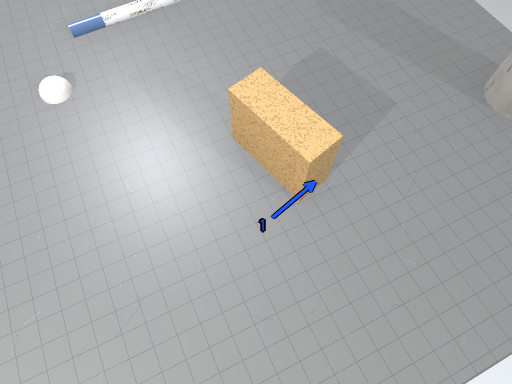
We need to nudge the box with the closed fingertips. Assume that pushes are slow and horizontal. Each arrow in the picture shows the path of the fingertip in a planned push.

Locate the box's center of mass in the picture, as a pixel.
[280, 136]
